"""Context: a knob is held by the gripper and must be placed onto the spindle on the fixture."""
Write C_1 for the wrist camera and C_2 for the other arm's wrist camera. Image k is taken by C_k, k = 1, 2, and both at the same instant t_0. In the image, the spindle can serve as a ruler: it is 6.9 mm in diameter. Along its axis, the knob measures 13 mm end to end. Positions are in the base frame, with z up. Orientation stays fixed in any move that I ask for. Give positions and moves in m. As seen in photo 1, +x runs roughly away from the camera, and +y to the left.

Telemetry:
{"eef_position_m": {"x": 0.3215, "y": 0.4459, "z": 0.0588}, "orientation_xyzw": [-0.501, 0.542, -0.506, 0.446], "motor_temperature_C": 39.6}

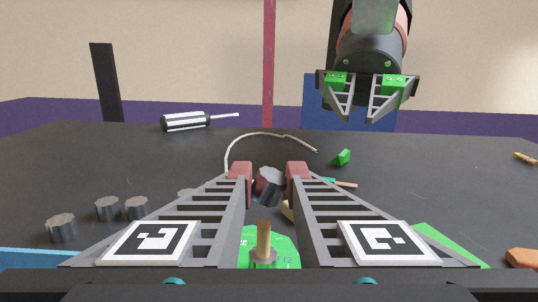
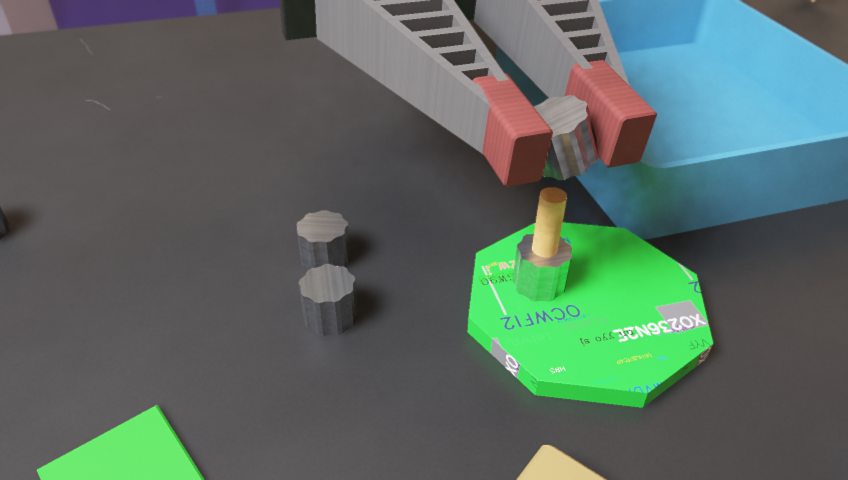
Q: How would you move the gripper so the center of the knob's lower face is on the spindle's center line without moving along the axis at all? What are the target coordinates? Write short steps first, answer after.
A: Now at {"x": 0.3215, "y": 0.4459, "z": 0.0588}
Move by {"x": -0.0029, "y": -0.0002, "z": 0.0000}
x: 0.3215 - 0.0029 = 0.3186
y: 0.4459 - 0.0002 = 0.4457
z: 0.0588 + 0.0000 = 0.0588
=> {"x": 0.3186, "y": 0.4457, "z": 0.0588}
